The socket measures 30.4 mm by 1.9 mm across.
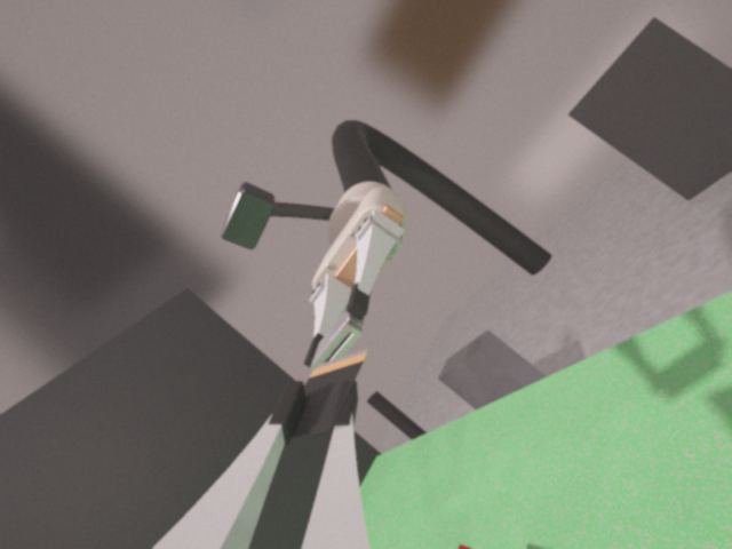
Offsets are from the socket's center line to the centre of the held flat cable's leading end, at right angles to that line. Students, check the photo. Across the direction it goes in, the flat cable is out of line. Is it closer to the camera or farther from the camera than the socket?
Closer

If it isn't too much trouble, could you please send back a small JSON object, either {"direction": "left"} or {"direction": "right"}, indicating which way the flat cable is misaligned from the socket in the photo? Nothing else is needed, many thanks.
{"direction": "right"}

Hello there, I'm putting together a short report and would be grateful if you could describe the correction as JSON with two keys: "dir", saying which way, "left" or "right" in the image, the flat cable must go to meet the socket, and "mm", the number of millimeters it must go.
{"dir": "left", "mm": 4.4}

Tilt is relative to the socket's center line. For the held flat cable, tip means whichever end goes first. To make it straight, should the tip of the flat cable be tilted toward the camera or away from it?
The tip should be tilted 3.0° toward the camera.

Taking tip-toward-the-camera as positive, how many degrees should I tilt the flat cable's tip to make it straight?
3.0 degrees

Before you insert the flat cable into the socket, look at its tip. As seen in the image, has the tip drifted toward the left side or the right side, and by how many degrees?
The right side, 10.5 degrees

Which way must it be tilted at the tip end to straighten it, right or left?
left

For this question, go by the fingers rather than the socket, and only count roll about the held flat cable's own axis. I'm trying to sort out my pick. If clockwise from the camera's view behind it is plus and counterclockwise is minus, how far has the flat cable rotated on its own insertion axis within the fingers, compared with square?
-24.4°

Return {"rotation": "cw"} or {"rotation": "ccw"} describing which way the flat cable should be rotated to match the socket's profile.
{"rotation": "ccw"}

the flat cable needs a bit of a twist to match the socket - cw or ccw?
ccw

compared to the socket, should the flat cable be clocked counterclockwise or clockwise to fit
counterclockwise
